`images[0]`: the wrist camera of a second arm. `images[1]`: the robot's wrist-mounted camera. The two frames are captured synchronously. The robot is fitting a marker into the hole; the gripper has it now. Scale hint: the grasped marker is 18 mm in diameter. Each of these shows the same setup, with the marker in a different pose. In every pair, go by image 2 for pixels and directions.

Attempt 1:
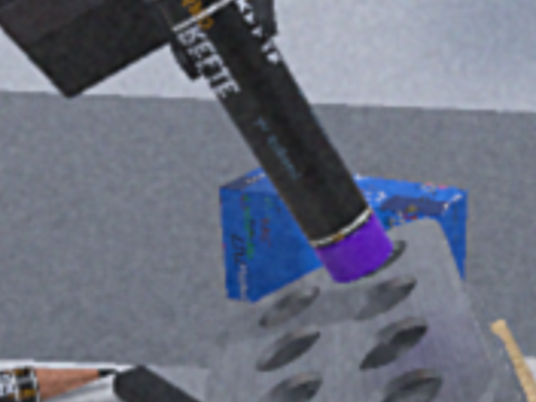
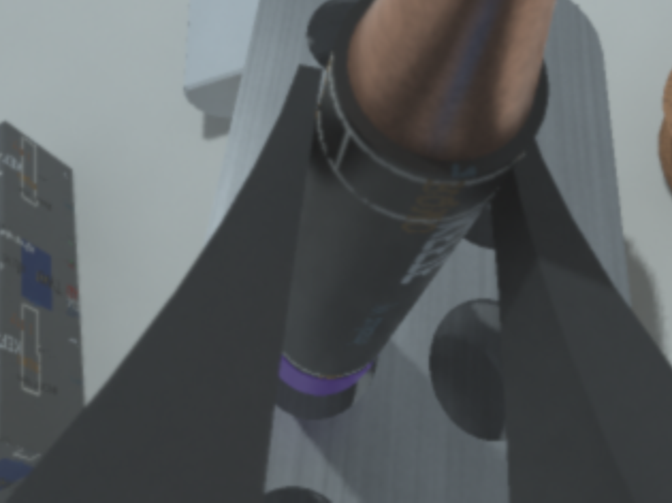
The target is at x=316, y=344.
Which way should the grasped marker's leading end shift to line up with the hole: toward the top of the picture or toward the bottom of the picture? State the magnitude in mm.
0.1 mm down
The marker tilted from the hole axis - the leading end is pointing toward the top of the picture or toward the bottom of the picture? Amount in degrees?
0 degrees
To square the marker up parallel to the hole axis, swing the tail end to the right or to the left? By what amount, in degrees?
0 degrees

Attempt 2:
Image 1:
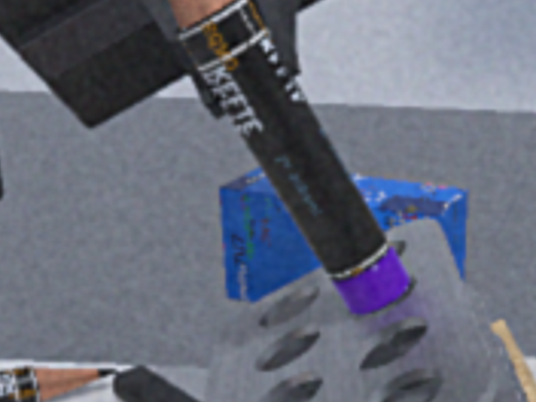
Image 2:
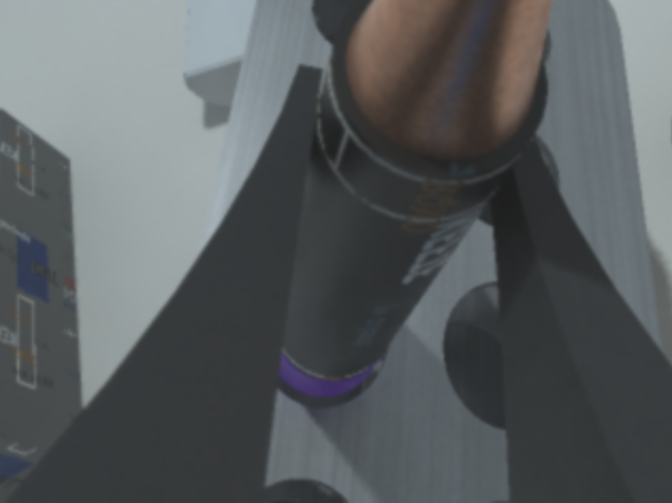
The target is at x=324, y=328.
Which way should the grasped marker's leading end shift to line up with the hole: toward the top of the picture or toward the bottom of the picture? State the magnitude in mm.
0.0 mm
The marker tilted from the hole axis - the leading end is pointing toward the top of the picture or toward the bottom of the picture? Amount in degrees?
0 degrees
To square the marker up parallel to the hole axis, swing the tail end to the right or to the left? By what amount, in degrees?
0 degrees

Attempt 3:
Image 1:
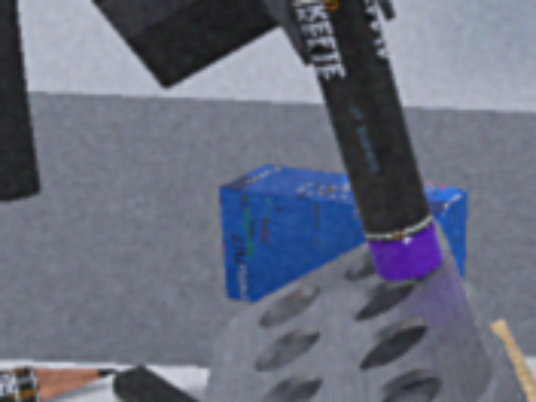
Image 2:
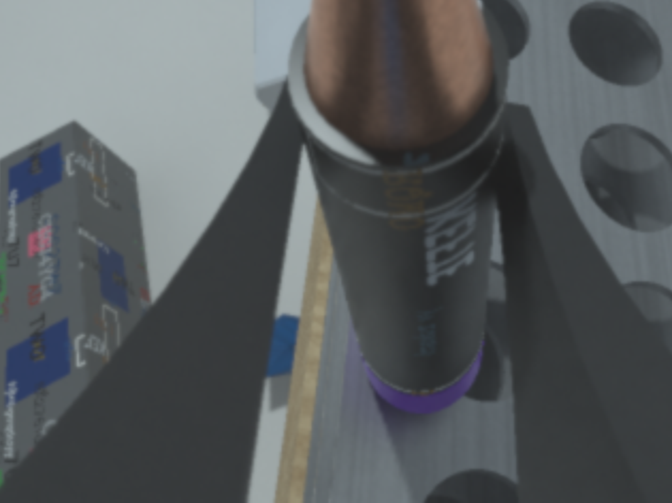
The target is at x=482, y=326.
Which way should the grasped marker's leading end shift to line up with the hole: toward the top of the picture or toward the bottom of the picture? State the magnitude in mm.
3.5 mm up
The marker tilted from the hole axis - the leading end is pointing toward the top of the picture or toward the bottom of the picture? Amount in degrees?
1 degree down
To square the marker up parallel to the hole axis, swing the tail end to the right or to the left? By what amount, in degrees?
13 degrees right
